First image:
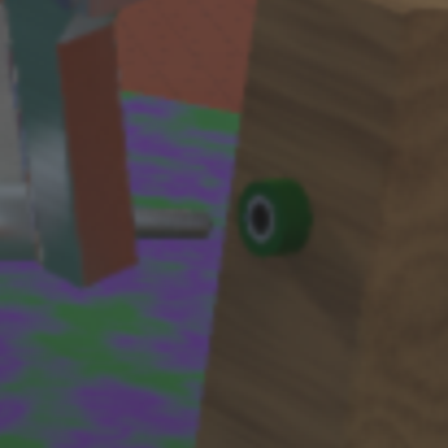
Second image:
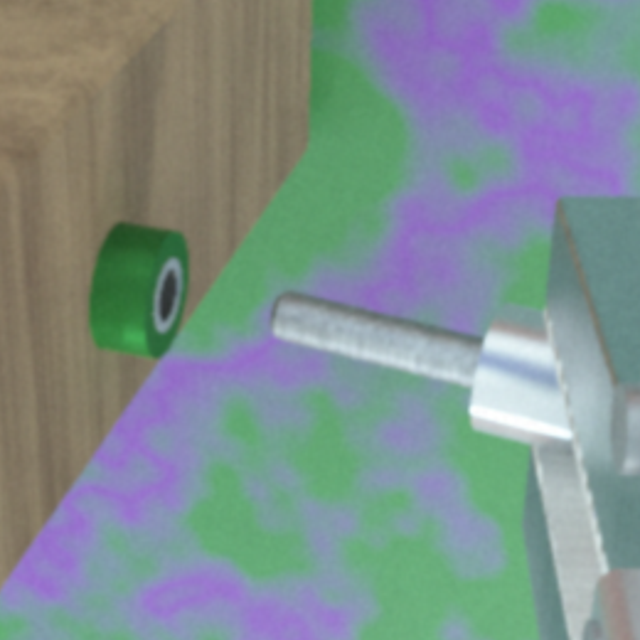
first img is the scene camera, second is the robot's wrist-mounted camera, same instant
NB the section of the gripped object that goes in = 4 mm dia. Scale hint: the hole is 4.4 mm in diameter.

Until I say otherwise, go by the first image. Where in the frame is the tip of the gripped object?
(206, 225)
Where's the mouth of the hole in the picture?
(260, 218)
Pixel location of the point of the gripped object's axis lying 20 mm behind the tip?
(83, 222)
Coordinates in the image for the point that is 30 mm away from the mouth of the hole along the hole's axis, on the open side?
(78, 236)
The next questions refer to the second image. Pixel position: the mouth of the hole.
(167, 295)
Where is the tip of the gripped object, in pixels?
(276, 312)
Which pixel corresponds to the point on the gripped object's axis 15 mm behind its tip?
(455, 357)
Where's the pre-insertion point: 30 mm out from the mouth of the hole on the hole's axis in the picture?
(532, 358)
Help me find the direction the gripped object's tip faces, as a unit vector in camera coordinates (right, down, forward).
[-0.92, -0.24, 0.32]
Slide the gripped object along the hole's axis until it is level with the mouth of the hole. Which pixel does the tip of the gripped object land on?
(168, 293)
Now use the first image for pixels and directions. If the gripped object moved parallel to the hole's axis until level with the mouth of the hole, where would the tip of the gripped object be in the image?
(260, 219)
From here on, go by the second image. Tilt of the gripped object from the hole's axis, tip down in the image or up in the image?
up
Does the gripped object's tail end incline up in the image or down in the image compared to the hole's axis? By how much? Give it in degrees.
4° down
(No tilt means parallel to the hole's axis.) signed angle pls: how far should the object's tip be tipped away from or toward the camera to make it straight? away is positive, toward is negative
-4°
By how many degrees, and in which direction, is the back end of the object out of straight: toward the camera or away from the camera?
4°, toward the camera
